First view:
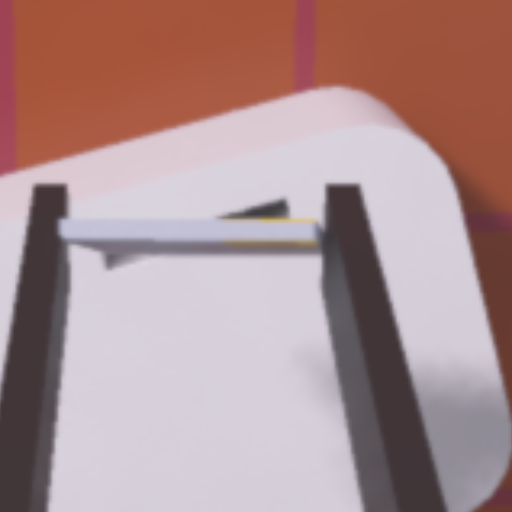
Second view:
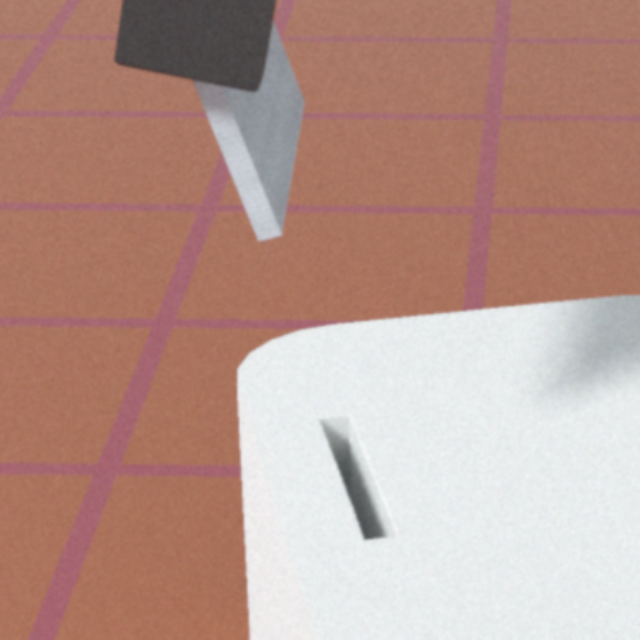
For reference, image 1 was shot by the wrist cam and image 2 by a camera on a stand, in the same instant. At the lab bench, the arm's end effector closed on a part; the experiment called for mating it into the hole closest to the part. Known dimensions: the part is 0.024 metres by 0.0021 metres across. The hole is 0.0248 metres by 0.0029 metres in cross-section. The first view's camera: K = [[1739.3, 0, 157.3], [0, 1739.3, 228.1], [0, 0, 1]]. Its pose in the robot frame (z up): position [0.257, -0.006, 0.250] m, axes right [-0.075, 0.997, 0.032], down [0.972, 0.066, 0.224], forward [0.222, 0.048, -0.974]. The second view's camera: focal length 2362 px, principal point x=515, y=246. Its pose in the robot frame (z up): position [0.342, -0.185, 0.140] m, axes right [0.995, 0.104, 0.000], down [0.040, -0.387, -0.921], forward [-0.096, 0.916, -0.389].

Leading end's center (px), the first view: x=217, y=246
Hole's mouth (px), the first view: x=196, y=235
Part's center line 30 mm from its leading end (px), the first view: x=189, y=231
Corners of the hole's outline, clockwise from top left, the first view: x=100, y=250, x=286, y=198, x=292, y=220, x=106, y=271
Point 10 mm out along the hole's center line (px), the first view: x=200, y=253
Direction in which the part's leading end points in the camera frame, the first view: [0.12, 0.06, 0.99]
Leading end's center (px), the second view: x=283, y=170
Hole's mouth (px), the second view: x=356, y=473
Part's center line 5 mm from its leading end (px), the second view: x=264, y=123
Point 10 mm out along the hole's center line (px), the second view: x=353, y=378
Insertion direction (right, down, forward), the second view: [0.00, 0.92, 0.39]
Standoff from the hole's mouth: 0.0304 m
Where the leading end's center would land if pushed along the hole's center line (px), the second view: x=295, y=469
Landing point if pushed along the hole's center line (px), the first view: x=202, y=190
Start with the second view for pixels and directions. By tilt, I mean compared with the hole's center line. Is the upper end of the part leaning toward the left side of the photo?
Yes
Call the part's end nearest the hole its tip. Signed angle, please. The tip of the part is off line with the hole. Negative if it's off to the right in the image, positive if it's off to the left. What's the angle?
-17.1°
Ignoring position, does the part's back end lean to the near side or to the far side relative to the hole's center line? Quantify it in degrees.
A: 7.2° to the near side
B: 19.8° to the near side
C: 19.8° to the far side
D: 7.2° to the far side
A
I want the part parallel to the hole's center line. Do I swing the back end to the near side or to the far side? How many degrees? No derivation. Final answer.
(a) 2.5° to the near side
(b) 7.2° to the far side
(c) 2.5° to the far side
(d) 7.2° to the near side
b
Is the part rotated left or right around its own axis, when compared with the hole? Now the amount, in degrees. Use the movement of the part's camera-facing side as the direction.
Left, 15.4°
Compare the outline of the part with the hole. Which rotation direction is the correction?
Counterclockwise
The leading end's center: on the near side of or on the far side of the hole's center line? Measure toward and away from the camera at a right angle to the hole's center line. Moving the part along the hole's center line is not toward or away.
Far side
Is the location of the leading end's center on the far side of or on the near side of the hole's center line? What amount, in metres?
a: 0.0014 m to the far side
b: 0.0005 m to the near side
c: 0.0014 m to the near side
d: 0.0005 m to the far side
a
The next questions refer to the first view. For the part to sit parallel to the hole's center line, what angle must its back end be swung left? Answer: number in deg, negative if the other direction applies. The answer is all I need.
-8.8
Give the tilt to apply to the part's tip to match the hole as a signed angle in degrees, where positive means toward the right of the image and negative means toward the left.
-8.8°
